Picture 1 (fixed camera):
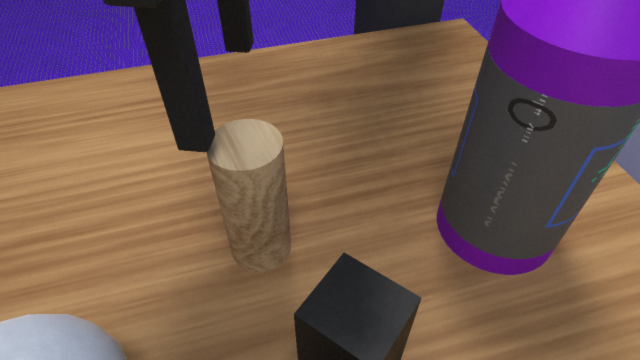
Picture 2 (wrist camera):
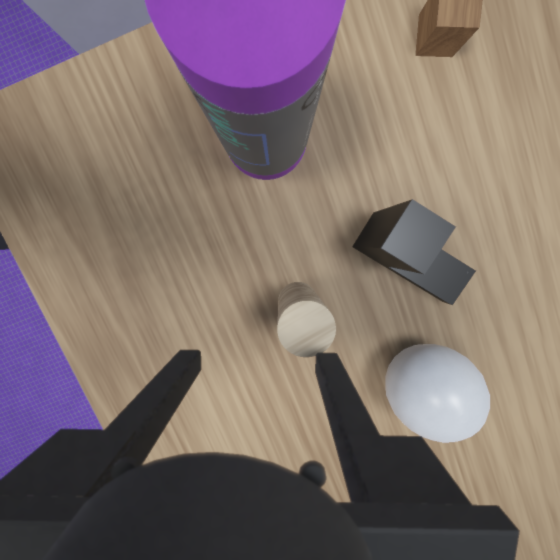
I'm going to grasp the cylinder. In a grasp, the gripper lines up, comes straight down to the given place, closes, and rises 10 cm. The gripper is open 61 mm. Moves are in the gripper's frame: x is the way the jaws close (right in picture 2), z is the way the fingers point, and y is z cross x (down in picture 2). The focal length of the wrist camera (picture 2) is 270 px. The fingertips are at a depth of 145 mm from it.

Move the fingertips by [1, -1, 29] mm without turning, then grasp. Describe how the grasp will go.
A finger hits the cylinder on the way in.
